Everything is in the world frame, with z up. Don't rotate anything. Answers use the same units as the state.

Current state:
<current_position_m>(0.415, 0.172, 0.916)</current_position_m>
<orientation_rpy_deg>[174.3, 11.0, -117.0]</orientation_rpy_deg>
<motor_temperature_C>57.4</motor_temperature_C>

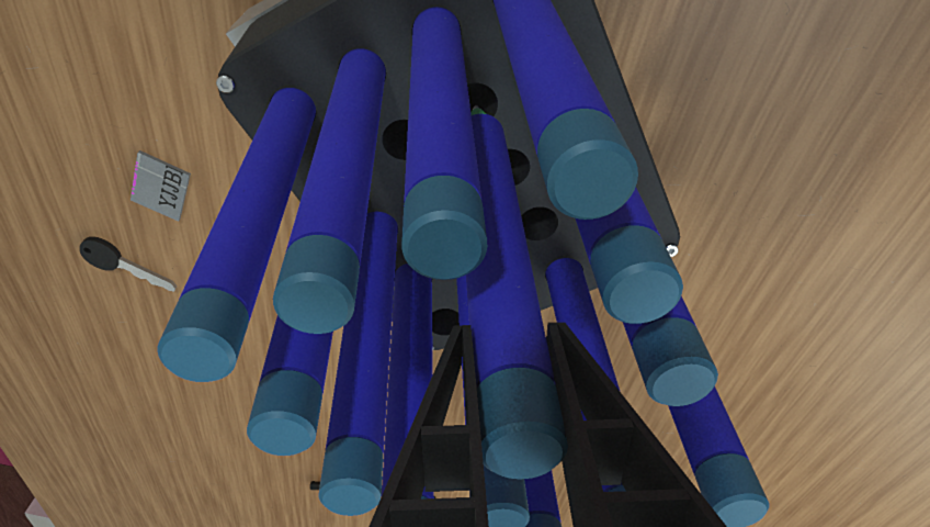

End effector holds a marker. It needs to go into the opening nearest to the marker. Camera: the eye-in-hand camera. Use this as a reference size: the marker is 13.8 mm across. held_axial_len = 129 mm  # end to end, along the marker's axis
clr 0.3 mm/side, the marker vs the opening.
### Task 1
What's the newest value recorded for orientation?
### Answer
[174.3, 11.0, -117.0]

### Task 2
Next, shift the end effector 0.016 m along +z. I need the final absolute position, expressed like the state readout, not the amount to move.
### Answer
(0.415, 0.172, 0.932)
